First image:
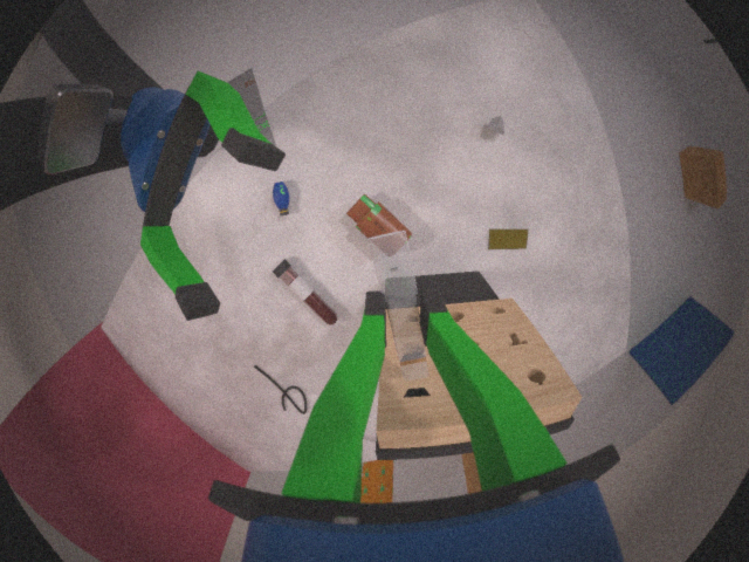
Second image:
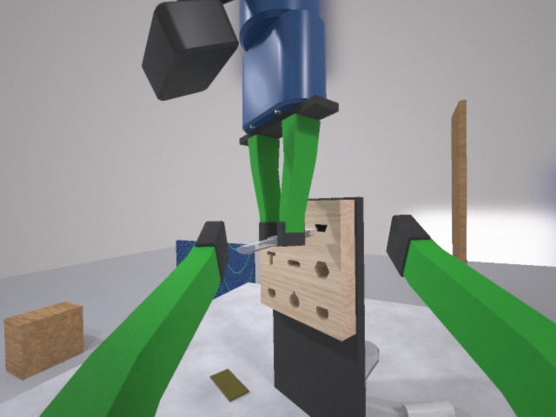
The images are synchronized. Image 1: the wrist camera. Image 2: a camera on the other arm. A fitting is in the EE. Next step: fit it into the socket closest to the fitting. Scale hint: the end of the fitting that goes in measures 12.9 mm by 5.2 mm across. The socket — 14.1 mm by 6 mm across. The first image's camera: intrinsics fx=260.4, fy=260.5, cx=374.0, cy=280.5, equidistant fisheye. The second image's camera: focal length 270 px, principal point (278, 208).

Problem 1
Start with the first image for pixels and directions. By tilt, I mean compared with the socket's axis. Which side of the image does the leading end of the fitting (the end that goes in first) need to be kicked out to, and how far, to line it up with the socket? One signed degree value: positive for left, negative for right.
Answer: 7°
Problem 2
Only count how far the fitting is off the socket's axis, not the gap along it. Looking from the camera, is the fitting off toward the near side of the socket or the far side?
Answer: Far side
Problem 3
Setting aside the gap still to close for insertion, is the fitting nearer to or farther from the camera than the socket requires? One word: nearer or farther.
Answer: farther
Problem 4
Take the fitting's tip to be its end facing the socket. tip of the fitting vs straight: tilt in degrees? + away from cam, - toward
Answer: -4°
